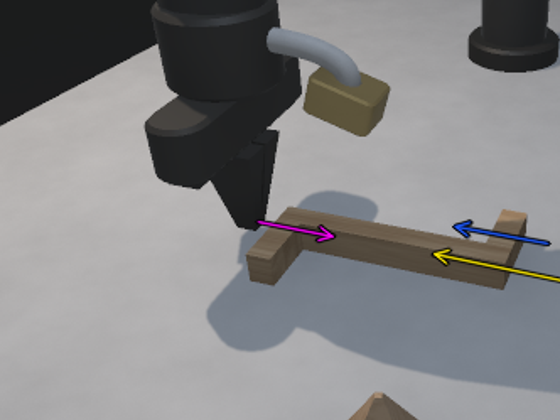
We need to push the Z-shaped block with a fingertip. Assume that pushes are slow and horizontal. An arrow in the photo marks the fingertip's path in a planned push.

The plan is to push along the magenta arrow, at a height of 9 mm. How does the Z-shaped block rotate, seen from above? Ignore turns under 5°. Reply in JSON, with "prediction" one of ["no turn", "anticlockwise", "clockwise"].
{"prediction": "no turn"}
